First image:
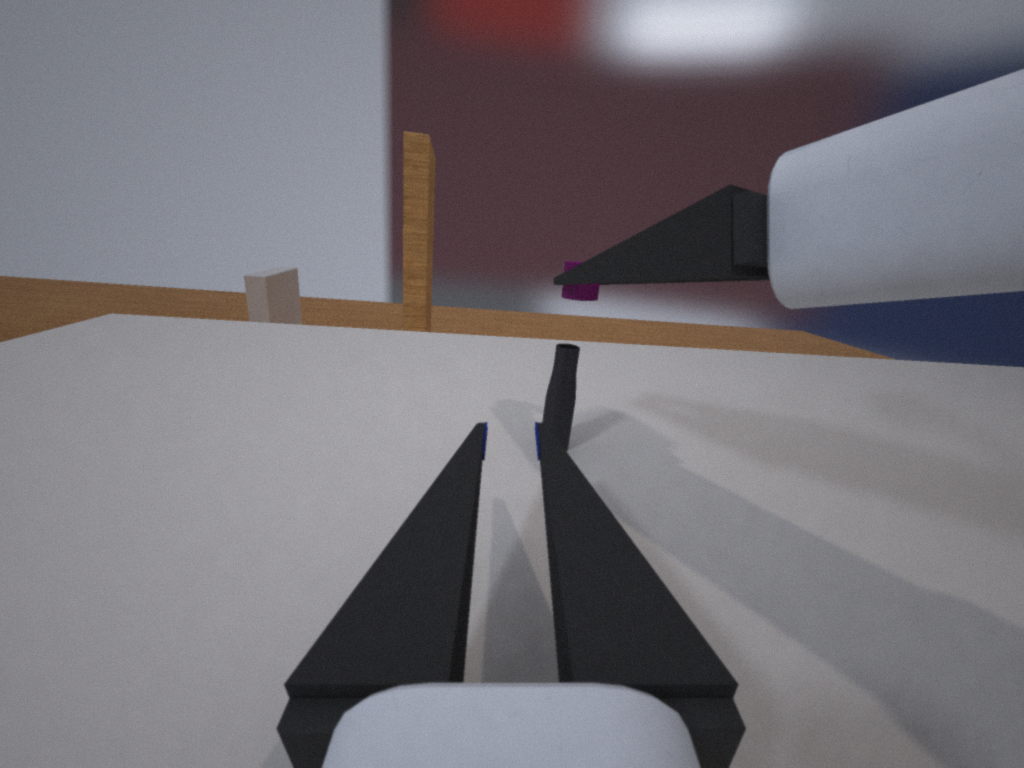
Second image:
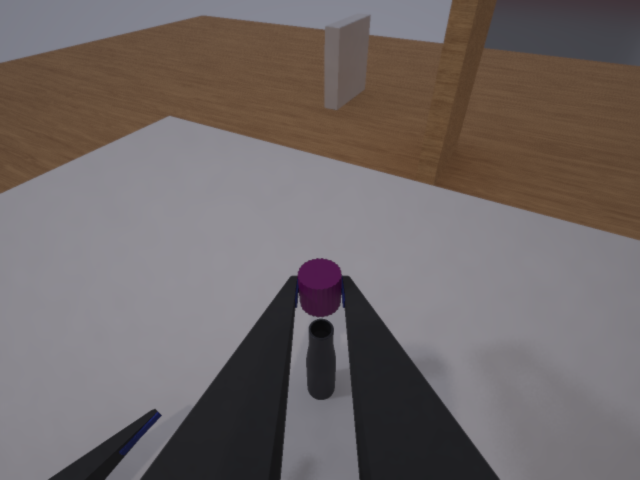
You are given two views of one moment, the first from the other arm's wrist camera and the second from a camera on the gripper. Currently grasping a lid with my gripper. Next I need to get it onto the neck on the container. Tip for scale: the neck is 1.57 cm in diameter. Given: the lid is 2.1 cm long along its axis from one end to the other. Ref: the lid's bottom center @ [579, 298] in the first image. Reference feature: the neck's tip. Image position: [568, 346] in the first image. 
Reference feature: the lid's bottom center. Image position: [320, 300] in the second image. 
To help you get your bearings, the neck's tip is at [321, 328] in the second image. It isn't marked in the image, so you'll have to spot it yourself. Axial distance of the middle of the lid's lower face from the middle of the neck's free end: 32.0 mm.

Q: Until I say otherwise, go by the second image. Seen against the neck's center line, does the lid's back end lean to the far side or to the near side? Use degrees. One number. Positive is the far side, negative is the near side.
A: +2
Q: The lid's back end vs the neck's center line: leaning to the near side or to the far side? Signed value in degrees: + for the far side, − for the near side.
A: +2
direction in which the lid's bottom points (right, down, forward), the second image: [0.02, 0.77, 0.64]
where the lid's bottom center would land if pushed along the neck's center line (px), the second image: [320, 334]
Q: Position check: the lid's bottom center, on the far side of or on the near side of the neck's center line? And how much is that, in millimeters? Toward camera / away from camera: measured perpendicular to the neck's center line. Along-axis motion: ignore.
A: 4 mm to the near side
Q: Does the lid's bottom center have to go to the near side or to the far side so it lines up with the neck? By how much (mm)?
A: 4 mm to the far side
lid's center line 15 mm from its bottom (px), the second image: [319, 281]
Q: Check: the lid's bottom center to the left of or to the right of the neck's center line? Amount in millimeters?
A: 0 mm
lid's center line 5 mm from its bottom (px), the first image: [580, 290]
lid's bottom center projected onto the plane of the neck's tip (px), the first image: [572, 348]
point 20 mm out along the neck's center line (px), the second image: [321, 308]
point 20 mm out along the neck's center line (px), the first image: [572, 316]
